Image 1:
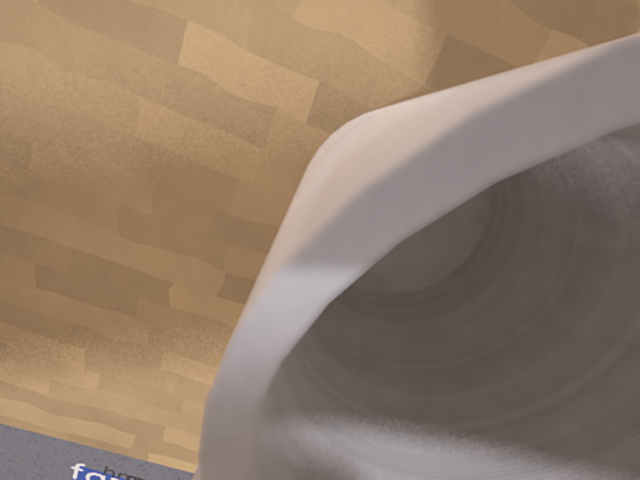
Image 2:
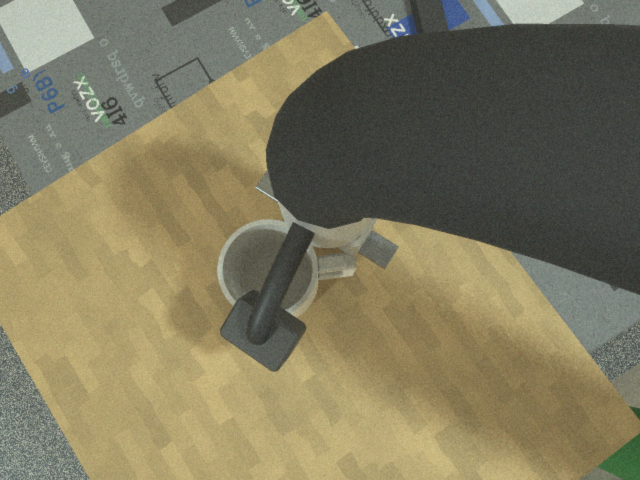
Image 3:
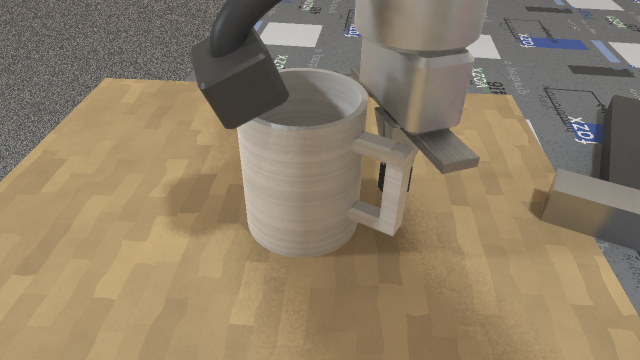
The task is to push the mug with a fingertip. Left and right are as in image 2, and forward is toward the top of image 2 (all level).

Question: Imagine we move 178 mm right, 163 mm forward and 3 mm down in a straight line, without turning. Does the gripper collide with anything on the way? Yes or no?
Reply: Yes
